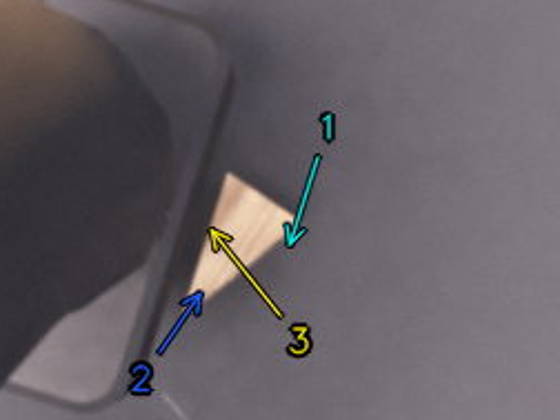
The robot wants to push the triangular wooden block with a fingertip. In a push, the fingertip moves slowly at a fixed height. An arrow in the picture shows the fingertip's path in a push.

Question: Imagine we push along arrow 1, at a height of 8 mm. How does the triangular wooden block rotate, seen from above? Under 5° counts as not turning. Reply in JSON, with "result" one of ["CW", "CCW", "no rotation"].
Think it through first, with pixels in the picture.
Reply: The push goes from [318, 156] to [290, 244].
In the picture, it goes mostly down.
The center of mass is at [238, 238].
The push's line passes right of the center of mass.
Pushing down, right of the center of mass, turns it clockwise.
Answer: {"result": "CW"}
